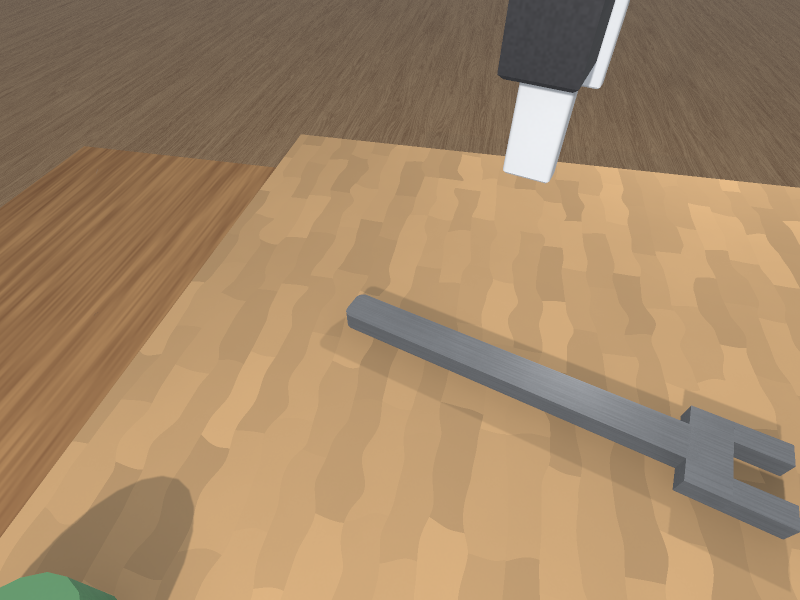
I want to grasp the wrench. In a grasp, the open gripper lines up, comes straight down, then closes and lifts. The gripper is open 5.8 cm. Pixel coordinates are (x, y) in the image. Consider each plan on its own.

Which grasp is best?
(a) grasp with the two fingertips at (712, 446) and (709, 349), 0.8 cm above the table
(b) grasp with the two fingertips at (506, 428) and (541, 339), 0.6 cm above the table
(b)
